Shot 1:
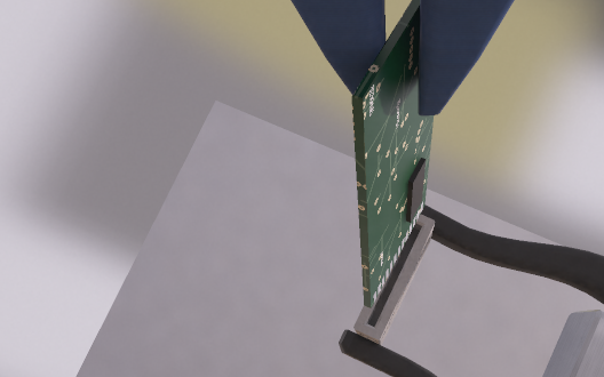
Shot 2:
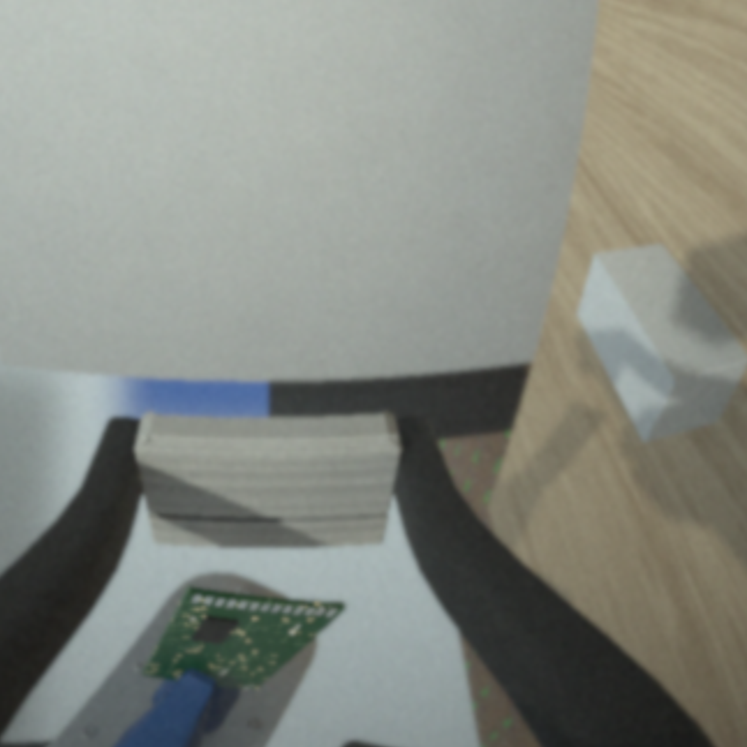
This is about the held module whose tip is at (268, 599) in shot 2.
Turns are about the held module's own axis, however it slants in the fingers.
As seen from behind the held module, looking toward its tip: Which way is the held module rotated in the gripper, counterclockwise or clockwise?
Clockwise

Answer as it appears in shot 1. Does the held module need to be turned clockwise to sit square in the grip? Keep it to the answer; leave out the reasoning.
No

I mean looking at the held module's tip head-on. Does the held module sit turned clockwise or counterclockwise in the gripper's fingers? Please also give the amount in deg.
24.5° counterclockwise

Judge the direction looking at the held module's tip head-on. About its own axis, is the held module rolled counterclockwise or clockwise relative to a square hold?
Counterclockwise
